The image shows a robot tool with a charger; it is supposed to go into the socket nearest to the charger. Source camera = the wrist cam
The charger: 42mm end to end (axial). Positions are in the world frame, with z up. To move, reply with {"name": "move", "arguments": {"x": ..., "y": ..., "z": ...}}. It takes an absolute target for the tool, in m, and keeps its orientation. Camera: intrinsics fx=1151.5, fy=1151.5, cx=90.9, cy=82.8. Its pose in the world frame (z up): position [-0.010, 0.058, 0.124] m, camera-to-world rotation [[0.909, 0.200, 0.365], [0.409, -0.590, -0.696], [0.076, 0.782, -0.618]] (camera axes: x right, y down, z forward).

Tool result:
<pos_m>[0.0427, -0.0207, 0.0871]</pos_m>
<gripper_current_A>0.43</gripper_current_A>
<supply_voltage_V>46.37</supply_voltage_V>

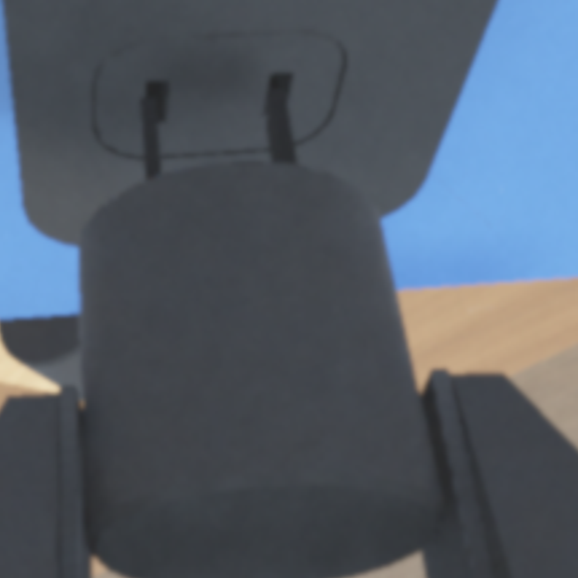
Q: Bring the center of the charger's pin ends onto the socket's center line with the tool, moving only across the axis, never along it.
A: {"name": "move", "arguments": {"x": 0.0448, "y": -0.0223, "z": 0.0871}}
